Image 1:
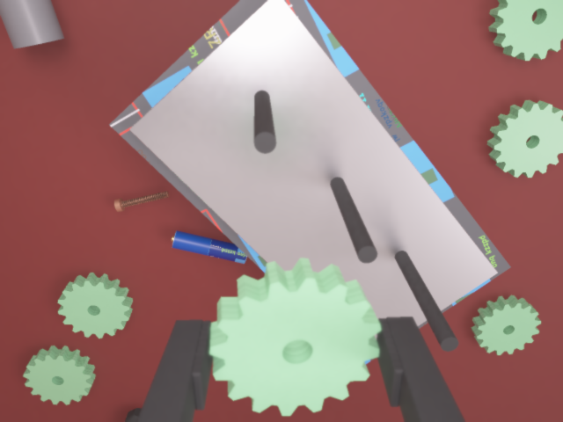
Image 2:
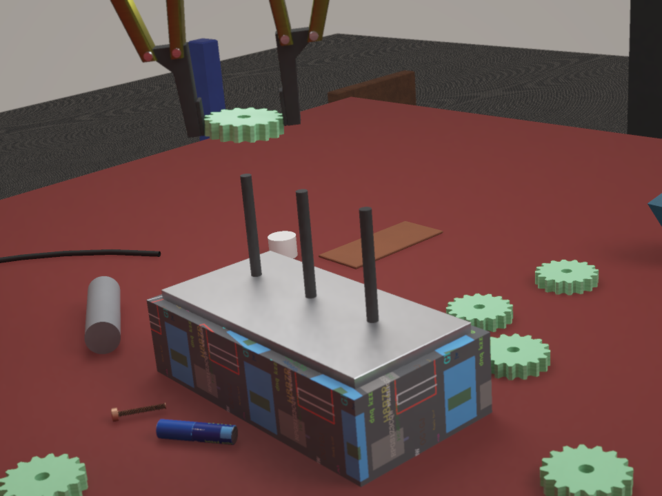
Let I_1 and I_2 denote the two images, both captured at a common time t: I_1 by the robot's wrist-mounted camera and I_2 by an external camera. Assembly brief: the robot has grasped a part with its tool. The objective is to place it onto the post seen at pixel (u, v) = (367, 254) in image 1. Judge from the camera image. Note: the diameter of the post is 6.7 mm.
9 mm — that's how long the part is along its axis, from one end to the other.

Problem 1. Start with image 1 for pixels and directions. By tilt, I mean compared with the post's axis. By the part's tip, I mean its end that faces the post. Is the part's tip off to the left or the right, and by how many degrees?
The left, 4°

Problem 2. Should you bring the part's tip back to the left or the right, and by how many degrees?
The right, 4°

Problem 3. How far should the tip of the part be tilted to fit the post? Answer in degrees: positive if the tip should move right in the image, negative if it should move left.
+4°

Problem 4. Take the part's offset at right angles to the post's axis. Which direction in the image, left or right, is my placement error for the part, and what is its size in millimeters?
Left, 27.2 mm
